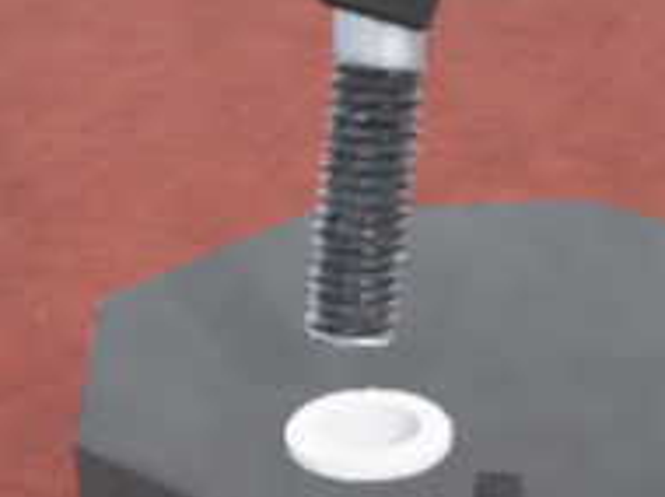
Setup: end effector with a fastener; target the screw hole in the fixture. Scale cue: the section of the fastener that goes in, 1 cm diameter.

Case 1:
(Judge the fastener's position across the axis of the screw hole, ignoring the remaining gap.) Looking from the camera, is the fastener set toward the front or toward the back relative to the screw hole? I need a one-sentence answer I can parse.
It is set toward the back.
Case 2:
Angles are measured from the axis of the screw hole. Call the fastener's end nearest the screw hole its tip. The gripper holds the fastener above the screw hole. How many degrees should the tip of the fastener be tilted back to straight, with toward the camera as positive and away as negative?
-11.5°
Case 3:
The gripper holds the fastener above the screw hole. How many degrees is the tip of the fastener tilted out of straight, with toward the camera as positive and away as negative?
+11.5°
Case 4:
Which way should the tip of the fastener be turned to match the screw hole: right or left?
Right
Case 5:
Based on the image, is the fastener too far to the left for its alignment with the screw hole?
Yes
